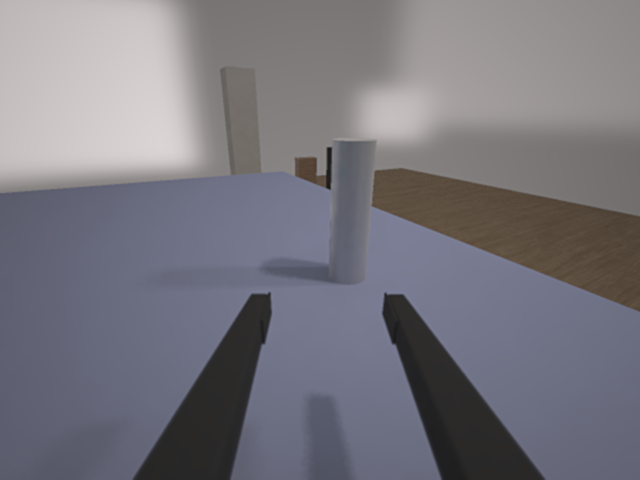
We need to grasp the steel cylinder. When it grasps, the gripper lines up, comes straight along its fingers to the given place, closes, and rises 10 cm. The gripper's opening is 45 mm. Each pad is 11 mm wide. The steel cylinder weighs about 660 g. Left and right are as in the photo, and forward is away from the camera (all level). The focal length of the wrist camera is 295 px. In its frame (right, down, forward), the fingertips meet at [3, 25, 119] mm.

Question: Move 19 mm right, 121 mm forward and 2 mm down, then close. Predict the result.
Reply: It's held firmly, and lifts cleanly.

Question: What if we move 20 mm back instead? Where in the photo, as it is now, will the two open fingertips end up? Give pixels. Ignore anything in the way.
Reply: [262, 336] and [394, 336]

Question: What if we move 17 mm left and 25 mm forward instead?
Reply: [244, 272] and [337, 272]
